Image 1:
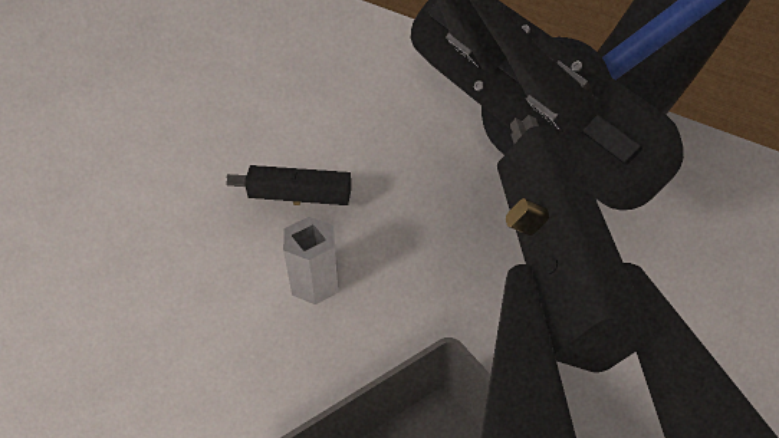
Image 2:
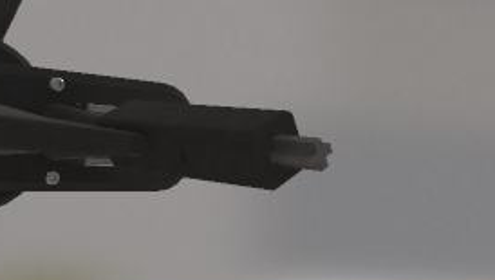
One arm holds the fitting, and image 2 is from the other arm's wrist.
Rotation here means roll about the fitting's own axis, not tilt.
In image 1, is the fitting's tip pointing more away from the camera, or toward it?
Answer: Away
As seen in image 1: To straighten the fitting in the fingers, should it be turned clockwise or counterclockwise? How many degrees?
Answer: 30 degrees counterclockwise
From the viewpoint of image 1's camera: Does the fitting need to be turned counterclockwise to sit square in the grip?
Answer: Yes
